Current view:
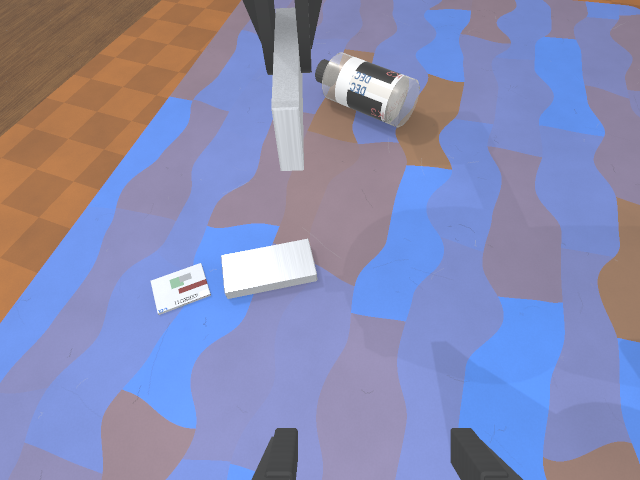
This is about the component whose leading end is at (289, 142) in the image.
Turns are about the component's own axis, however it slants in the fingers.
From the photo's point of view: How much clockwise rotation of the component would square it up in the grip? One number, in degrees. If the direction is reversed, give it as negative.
-1
